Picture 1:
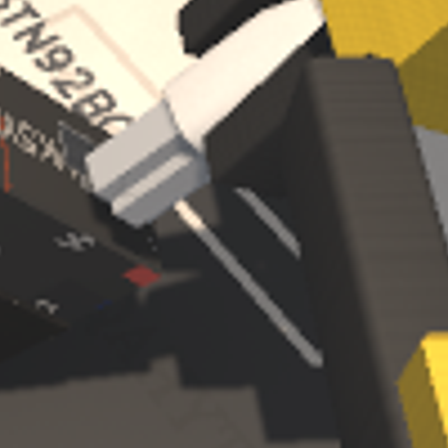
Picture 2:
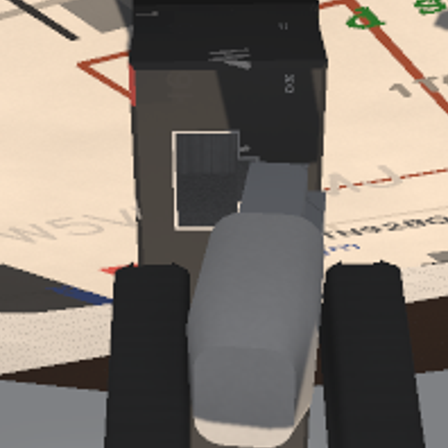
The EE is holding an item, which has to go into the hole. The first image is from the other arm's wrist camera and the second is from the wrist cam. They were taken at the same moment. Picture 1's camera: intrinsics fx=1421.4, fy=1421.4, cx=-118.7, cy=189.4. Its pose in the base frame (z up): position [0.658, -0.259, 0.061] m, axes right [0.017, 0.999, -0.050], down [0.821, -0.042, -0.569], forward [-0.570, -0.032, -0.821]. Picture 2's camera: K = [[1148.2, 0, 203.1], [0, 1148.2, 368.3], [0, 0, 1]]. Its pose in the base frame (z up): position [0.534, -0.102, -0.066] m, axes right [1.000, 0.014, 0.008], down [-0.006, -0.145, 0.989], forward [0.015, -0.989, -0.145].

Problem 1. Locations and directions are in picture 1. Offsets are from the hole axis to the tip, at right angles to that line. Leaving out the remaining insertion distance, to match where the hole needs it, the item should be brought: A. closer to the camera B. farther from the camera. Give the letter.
B

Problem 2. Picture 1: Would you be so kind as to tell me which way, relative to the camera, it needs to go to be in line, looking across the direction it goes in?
Away from the camera

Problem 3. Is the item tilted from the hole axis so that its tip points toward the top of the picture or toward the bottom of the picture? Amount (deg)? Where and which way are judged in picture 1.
6° down

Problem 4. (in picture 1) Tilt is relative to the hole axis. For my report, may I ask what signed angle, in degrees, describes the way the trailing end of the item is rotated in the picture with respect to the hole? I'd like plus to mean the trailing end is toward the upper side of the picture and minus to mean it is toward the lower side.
+6°

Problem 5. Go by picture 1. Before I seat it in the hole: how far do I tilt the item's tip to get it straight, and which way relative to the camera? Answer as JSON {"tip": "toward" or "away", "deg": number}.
{"tip": "away", "deg": 5}

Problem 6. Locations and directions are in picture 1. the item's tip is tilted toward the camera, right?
yes

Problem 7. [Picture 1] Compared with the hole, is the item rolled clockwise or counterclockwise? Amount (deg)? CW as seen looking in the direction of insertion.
0°

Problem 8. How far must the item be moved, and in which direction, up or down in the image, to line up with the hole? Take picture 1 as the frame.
6 mm up
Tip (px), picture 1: (115, 191)
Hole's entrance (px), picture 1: (90, 160)
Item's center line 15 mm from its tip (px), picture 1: (200, 130)
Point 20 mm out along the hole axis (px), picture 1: (203, 95)
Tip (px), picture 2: (278, 207)
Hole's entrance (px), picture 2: (206, 181)
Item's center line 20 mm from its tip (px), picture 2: (262, 297)
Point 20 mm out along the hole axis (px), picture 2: (206, 266)
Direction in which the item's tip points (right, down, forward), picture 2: [0.14, -0.57, 0.81]
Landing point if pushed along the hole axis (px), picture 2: (276, 191)
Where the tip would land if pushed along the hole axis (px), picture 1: (91, 204)

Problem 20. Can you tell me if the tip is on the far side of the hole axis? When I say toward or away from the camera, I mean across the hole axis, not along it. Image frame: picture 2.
Yes

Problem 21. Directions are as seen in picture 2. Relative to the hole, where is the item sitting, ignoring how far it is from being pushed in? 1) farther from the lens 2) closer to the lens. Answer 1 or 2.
1

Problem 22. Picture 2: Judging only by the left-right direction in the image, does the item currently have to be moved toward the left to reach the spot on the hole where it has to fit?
Yes
